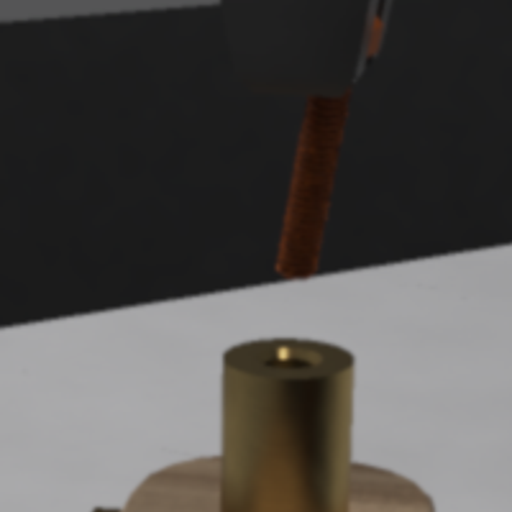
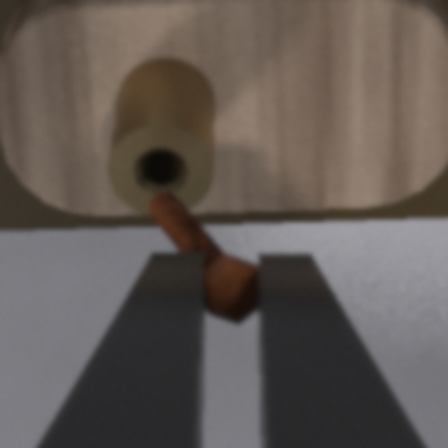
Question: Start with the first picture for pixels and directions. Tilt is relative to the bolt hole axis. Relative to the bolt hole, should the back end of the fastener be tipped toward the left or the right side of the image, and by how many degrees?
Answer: Toward the left side, 8 degrees
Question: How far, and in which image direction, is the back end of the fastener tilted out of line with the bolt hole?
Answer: 8° to the right
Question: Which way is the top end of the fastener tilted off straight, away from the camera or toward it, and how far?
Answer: Toward the camera, 20 degrees
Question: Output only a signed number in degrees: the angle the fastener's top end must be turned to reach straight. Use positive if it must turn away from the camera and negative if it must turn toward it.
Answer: 20
